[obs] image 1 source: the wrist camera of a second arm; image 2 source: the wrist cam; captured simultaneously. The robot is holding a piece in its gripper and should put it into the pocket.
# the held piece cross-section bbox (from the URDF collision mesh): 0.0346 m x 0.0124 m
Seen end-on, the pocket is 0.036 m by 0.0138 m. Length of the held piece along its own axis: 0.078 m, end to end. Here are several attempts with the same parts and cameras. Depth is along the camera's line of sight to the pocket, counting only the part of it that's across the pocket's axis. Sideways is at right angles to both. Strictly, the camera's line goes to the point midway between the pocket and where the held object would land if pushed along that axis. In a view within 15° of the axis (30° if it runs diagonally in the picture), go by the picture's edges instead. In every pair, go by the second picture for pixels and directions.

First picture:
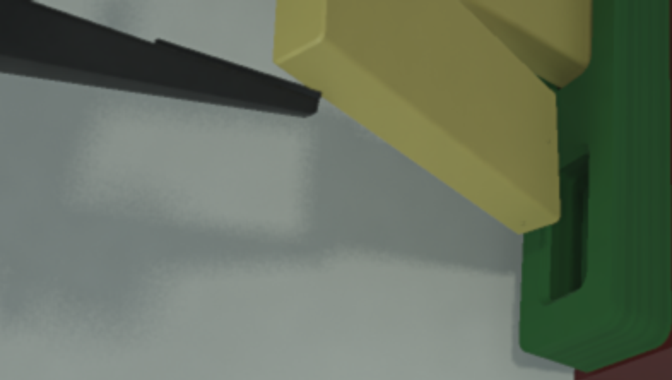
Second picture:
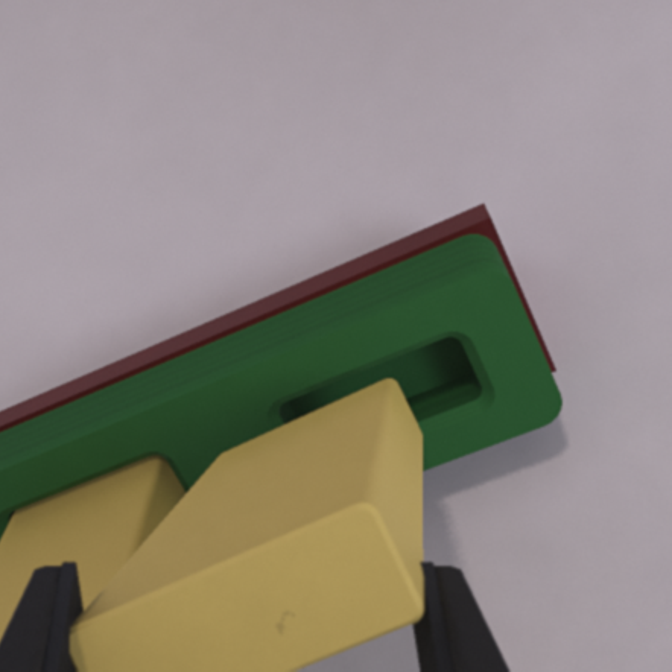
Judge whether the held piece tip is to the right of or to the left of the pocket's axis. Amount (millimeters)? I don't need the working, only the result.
11.1 mm left
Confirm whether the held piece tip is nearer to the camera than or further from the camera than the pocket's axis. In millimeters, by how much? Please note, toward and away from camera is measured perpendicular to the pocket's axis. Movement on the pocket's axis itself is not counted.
1.9 mm further
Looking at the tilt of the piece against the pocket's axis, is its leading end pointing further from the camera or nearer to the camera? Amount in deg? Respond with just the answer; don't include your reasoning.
18 degrees further
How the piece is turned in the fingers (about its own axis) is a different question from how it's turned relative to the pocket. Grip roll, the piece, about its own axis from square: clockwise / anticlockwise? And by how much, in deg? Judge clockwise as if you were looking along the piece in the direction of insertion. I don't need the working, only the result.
26 degrees anticlockwise
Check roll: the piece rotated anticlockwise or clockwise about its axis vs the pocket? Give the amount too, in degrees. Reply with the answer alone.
2 degrees anticlockwise
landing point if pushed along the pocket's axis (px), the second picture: (319, 417)
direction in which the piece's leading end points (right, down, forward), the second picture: [0.17, -0.06, 0.98]

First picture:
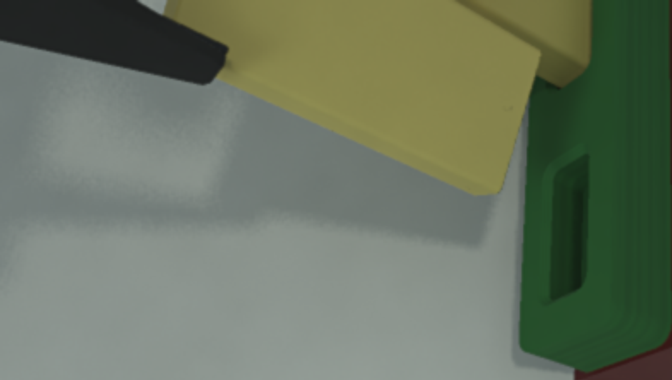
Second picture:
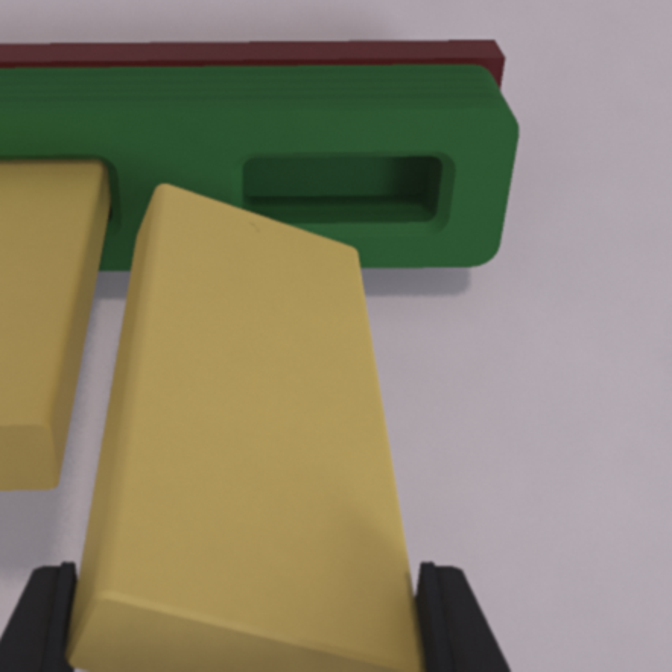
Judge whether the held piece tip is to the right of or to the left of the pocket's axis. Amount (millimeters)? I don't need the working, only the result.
17.0 mm left
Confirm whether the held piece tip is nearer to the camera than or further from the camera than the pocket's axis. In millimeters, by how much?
4.8 mm nearer
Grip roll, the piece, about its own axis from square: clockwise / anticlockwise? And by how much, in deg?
21 degrees clockwise
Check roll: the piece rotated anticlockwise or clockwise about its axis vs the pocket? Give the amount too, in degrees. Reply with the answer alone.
21 degrees clockwise
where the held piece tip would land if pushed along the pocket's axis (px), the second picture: (245, 184)
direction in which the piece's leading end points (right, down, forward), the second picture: [0.00, -0.57, 0.82]

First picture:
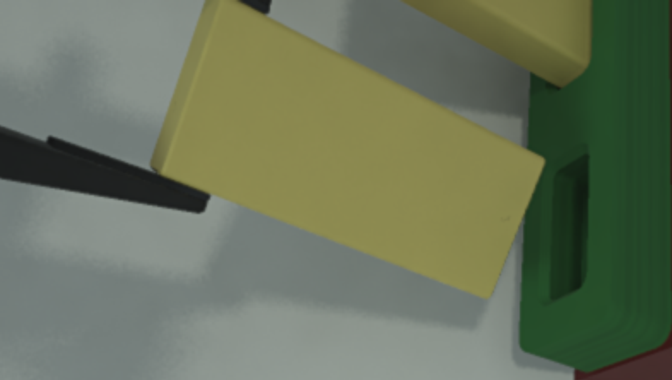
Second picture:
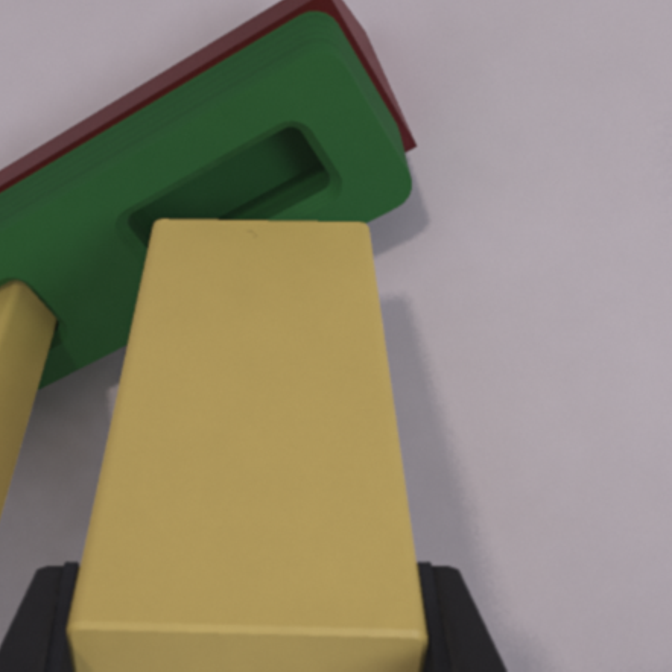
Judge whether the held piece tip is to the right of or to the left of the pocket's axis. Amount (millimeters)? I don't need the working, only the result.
5.9 mm right
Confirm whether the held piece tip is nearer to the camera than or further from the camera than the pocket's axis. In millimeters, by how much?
0.6 mm nearer
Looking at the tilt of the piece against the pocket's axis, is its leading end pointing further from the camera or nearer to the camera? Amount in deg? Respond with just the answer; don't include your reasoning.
1 degree further
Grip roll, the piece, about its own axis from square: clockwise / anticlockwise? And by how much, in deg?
0 degrees
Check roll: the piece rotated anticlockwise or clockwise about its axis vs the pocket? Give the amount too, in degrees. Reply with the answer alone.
32 degrees clockwise
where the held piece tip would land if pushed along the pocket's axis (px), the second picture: (260, 204)
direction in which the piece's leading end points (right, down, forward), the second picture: [0.03, -0.56, 0.83]

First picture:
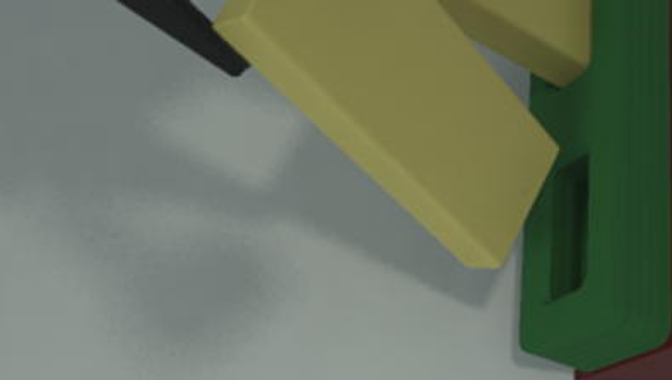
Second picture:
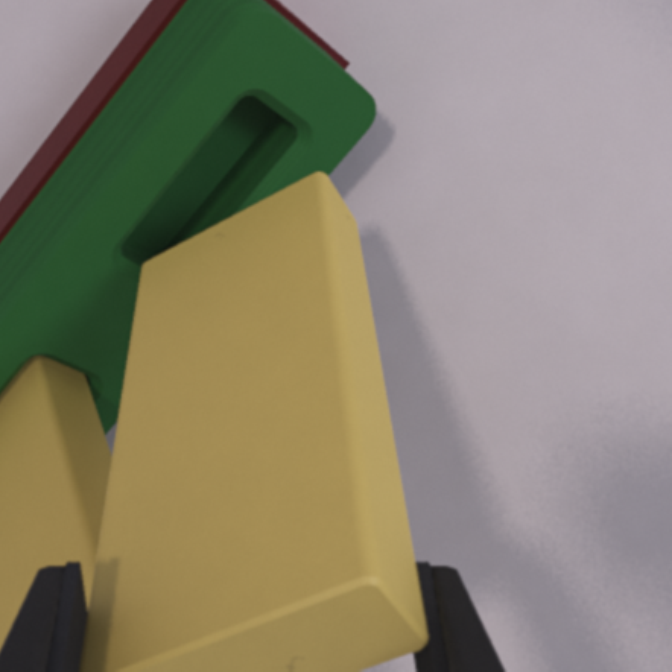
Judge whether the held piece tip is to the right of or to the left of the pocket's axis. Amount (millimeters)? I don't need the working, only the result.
0.7 mm right
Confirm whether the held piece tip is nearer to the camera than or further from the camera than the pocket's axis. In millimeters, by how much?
2.2 mm further
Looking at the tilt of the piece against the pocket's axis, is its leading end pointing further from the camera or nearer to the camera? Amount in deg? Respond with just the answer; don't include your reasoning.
10 degrees further
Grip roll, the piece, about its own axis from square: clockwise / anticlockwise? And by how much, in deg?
31 degrees anticlockwise
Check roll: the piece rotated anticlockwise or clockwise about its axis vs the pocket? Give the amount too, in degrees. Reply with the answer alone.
16 degrees clockwise
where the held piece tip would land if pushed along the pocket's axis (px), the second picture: (221, 204)
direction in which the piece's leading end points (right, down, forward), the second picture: [0.00, -0.57, 0.82]

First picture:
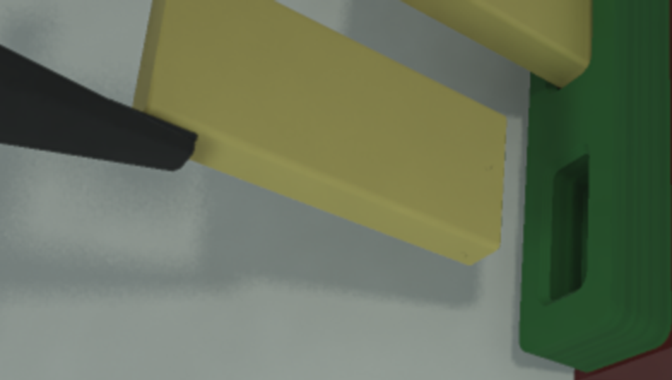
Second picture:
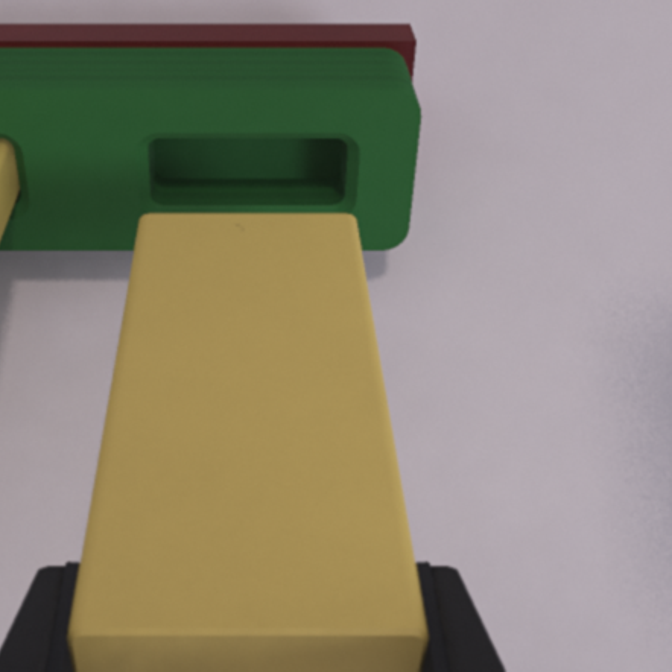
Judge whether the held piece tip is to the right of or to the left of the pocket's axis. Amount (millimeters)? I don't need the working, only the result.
0.0 mm
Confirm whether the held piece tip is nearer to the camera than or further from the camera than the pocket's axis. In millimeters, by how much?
0.0 mm
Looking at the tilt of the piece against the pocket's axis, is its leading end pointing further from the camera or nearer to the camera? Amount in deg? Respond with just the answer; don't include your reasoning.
0 degrees
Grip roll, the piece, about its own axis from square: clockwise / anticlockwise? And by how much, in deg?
0 degrees
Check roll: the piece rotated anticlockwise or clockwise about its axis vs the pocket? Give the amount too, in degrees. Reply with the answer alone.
0 degrees
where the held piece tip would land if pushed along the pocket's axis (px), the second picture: (247, 177)
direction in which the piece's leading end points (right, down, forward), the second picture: [0.00, -0.57, 0.82]
